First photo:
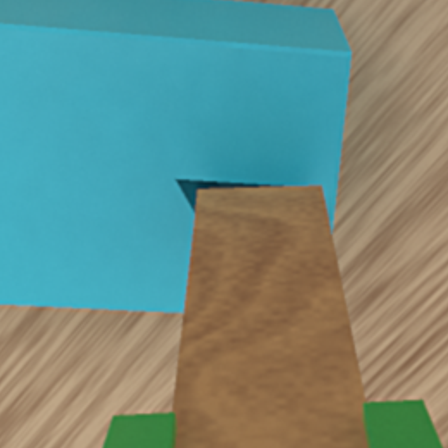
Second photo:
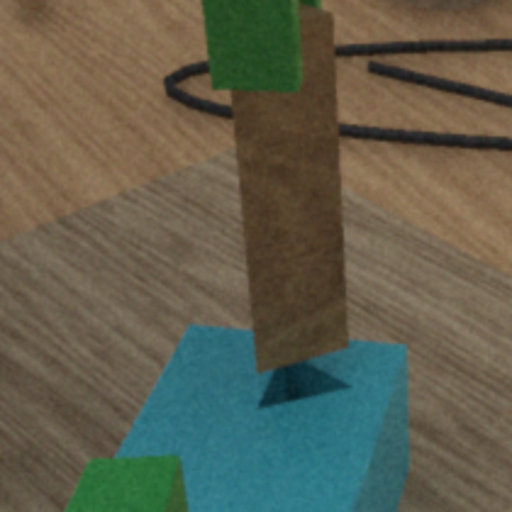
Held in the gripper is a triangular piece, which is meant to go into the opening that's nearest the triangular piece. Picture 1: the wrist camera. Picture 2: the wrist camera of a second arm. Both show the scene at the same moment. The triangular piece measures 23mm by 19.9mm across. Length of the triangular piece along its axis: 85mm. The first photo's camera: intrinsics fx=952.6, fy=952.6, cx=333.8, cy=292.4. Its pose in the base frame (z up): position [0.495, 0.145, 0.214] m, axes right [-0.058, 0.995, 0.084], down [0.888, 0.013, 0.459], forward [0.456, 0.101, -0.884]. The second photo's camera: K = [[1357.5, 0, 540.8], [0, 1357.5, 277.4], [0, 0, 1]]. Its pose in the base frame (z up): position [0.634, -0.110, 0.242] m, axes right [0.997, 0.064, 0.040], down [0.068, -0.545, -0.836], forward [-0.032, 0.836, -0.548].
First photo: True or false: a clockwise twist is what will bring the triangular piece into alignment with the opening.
True
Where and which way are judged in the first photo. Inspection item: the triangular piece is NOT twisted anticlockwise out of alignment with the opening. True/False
False
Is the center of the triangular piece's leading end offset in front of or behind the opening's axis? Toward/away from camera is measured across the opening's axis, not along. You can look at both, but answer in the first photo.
In front
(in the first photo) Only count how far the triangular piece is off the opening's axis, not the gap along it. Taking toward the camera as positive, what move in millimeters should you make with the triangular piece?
-1.7 mm
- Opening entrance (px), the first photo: (234, 215)
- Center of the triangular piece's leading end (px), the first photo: (261, 220)
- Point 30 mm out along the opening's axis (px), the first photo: (233, 284)
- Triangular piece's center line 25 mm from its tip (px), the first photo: (264, 279)
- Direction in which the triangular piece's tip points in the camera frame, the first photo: [-0.08, -0.46, 0.88]
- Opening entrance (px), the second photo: (298, 381)
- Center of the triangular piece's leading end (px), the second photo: (293, 345)
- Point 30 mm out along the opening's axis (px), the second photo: (290, 276)
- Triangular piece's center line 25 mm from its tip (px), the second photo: (286, 257)
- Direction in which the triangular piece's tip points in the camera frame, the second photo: [-0.04, 0.84, 0.55]
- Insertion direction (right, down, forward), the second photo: [-0.04, 0.84, 0.55]
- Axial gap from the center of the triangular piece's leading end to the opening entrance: 6.7 mm
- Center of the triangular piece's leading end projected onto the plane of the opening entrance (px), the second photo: (294, 368)
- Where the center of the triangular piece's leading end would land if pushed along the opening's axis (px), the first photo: (261, 206)
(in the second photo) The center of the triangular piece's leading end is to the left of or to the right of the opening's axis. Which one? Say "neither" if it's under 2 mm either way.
neither
